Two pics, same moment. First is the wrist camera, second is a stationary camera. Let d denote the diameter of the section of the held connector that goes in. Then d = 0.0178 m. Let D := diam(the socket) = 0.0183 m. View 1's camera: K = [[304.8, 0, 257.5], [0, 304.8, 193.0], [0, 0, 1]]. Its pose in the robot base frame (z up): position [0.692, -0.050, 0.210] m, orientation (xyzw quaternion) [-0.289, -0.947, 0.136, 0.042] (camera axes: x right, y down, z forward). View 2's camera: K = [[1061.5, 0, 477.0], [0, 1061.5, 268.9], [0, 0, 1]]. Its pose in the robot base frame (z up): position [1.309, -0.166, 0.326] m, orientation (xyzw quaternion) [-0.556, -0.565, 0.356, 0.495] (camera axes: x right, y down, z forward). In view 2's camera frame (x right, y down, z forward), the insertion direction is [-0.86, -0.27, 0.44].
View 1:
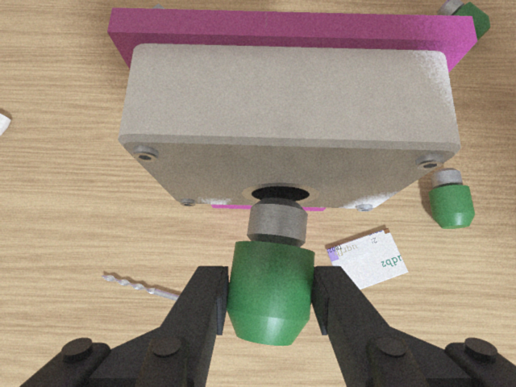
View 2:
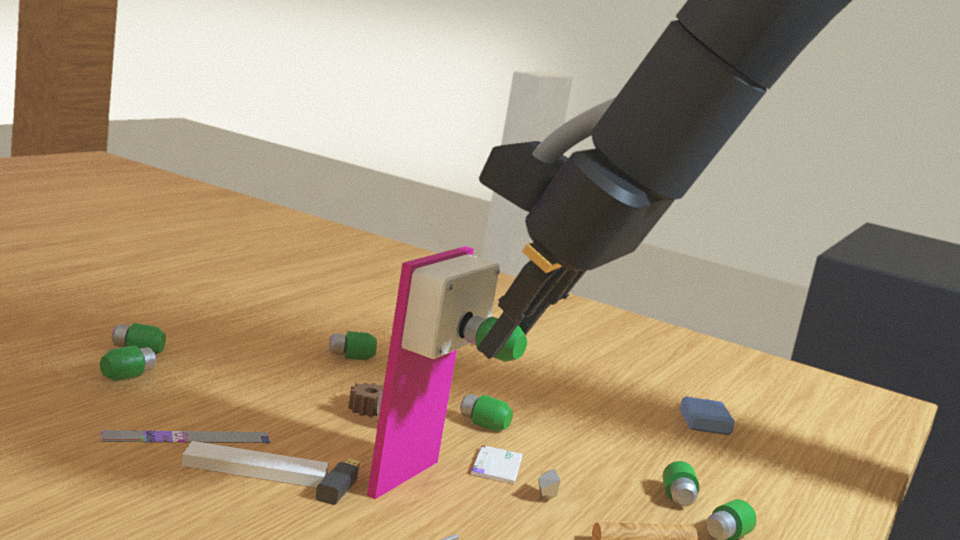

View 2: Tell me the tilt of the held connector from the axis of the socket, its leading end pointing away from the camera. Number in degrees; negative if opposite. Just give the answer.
5.5
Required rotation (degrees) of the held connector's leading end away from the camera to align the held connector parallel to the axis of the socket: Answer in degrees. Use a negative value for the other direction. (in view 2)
-5.5
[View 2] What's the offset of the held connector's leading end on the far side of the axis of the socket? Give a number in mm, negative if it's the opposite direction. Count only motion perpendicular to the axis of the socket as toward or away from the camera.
0.3
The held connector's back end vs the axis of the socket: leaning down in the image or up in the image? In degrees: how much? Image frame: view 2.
2.1° down
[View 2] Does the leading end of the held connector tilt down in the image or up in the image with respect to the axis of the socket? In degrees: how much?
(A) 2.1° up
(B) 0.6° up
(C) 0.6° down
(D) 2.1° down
A
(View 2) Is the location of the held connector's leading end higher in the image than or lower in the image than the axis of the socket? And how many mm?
0.9 mm lower
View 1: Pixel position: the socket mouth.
(280, 194)
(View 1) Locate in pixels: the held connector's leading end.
(279, 203)
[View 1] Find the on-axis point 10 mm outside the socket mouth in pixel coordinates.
(279, 226)
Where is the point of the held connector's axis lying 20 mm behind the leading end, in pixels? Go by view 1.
(272, 268)
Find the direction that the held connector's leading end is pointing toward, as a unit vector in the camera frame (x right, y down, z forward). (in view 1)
[0.13, -0.95, 0.28]
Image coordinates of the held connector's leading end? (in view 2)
(469, 327)
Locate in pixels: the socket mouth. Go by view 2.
(466, 325)
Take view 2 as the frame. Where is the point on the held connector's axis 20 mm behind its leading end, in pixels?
(494, 337)
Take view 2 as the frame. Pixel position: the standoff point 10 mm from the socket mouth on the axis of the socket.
(479, 329)
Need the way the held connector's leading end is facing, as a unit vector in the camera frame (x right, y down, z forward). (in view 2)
[-0.80, -0.28, 0.52]
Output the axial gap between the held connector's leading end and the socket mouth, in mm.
2.6
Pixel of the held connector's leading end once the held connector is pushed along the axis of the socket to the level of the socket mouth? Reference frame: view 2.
(465, 326)
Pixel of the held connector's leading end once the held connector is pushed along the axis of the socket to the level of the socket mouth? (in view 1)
(280, 195)
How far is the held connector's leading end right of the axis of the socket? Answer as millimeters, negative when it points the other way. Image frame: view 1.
-0.1
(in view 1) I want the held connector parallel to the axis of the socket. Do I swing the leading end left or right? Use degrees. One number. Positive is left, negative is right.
5.9
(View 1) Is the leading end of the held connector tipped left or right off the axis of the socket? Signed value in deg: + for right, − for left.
5.9
